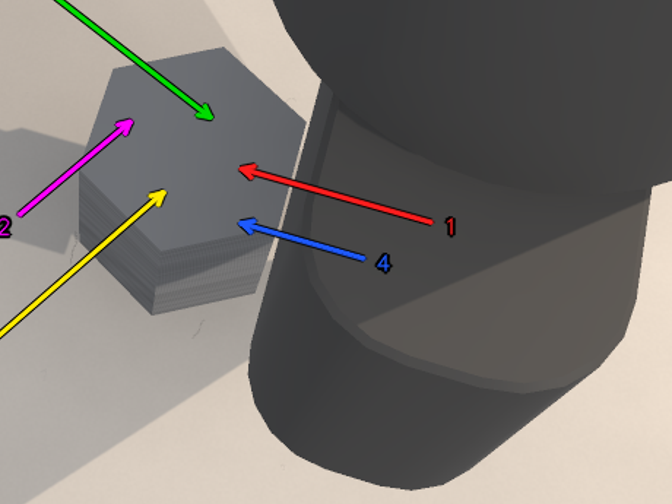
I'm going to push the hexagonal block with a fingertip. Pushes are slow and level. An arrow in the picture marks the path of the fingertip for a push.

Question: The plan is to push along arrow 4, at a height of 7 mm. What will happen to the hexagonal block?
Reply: It slides along with almost no turn.
